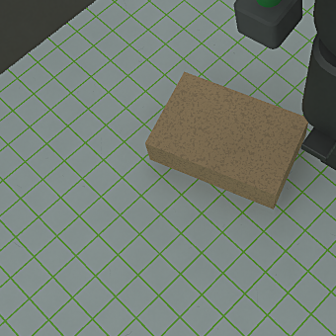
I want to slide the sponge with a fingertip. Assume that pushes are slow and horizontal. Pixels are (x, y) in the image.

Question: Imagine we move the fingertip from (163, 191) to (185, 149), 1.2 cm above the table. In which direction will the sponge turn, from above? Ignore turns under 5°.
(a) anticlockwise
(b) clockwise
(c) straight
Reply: b
